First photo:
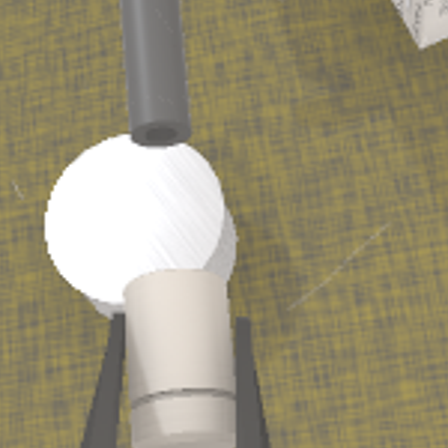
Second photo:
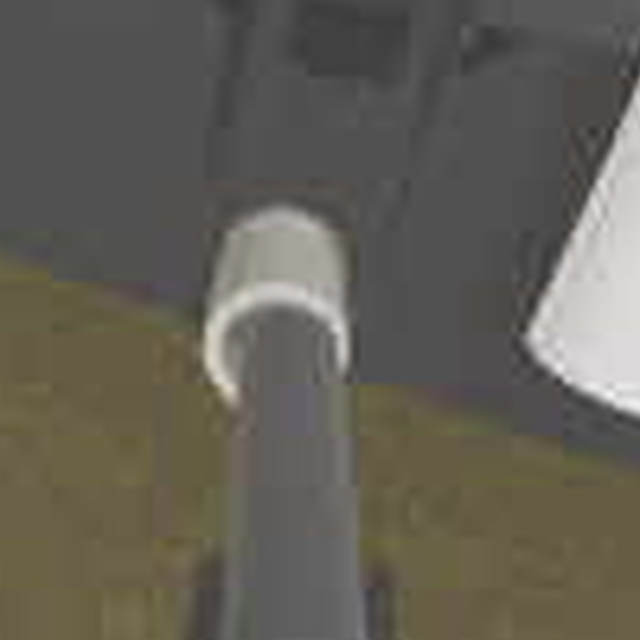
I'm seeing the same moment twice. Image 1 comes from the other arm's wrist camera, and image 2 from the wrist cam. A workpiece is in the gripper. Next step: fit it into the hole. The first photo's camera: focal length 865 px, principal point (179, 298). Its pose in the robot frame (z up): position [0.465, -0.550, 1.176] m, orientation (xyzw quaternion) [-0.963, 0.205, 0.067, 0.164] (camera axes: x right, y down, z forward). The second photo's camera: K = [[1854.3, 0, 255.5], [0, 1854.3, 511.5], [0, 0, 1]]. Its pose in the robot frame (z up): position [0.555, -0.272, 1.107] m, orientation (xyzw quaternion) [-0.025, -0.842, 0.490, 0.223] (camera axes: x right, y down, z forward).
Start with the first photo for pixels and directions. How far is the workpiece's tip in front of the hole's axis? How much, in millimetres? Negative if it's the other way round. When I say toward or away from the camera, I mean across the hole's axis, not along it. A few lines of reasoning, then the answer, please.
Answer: The first photo: tip at (160, 134), hole at (174, 287)
The second photo: tip at (289, 354), hole at (275, 351)
Let g be the gap along the axis, d the offset away from the first photo's camera, and s the offset to the right in the first photo
s ≈ -0.3 mm
In the first photo it looks 29.5 mm out along the axis: 0.93 g - 0.36 d = 29.5
In the second photo it looks 0.3 mm out along the axis: 0.4 g + 0.91 d - 0.12 s = 0.3
Solving: g = 27.2 mm, d = -11.7 mm
Final answer: 11.7

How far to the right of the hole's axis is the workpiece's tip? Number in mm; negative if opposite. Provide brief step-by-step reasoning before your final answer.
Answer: Tip at (160, 134), hole at (174, 287)
Gap along the axis ≈ 27.1 mm
Pushed straight in, it lands at (171, 264)
Its miss has a component of 1.4 px to the left
Scale that way ≈ 5.32 px/mm
Offset = 1.4 / 5.32 = 0.3 mm
Final answer: -0.3

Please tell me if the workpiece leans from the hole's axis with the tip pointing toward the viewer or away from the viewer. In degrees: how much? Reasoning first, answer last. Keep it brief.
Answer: Tip at (160, 134)
20 mm back along its center line: (153, 42)
If it were straight, that would be at (153, 48)
The difference has a component of 6.7 px toward the viewer
At about 3.12 px/mm, that's 6.7 / 3.12 = 2.1 mm
Its back end leans asin(2.1 / 20) = 6° that way, so its tip points away from the viewer
Final answer: away, 6°

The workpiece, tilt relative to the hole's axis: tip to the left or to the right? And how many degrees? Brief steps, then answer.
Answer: Tip at (160, 134)
20 mm back along its center line: (153, 42)
If it were straight, that would be at (153, 48)
The difference has a component of 0.1 px to the left
At about 5.01 px/mm, that's 0.1 / 5.01 = 0.0 mm
Its back end leans asin(0.0 / 20) = 0° that way
Final answer: 0°
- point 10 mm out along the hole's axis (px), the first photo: (170, 240)
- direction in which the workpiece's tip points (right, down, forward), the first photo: [0.08, 0.97, -0.24]
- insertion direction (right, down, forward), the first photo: [0.08, 0.93, -0.35]
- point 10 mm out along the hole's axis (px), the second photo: (273, 381)
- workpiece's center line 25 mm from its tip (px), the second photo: (290, 424)
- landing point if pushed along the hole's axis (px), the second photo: (292, 273)
